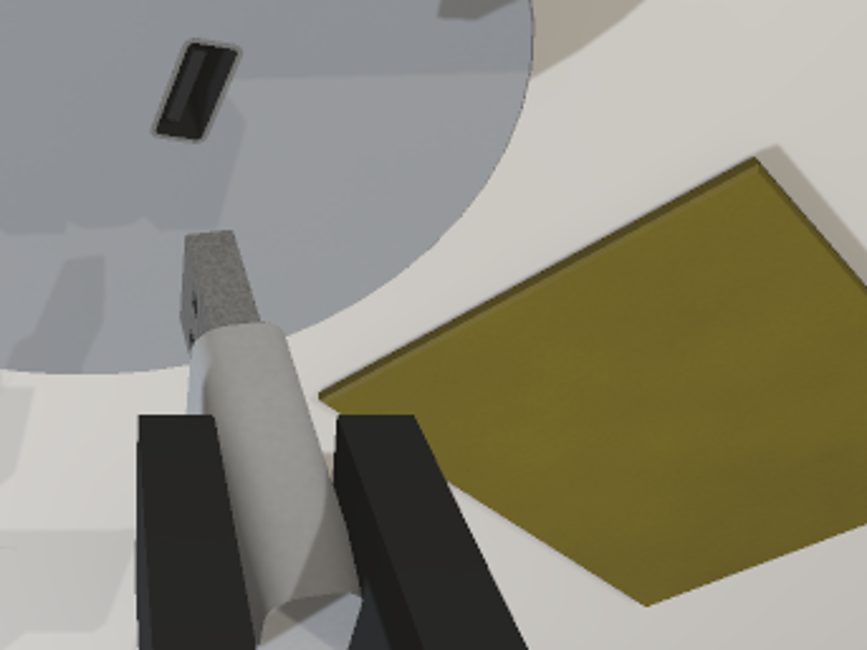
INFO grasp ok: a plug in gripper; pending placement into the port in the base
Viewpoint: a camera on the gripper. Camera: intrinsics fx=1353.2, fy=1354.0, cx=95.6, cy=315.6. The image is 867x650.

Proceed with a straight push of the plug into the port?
Not yet. Tilt the plug's back end 6° left, pivoting on its tip. Twist it 14° clockwise, as seen from its back end. Move the plug 1.3 mm right and 3.3 mm towards the camera. Then slide it straight in.

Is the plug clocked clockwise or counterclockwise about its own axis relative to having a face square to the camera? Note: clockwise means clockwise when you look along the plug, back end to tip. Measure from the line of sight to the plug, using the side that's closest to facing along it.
clockwise

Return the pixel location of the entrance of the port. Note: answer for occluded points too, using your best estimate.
(195, 93)

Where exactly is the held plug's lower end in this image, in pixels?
(205, 274)

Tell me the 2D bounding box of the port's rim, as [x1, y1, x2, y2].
[153, 41, 239, 140]

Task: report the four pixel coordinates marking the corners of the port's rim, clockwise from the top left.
(189, 41), (239, 49), (200, 140), (153, 133)

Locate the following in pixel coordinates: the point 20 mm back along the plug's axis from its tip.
(253, 446)

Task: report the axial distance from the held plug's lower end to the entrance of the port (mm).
21.5

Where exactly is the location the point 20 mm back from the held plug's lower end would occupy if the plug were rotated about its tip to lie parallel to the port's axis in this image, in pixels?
(227, 452)

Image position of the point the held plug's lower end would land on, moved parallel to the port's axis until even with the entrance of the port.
(185, 117)

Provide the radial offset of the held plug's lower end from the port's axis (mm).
3.5
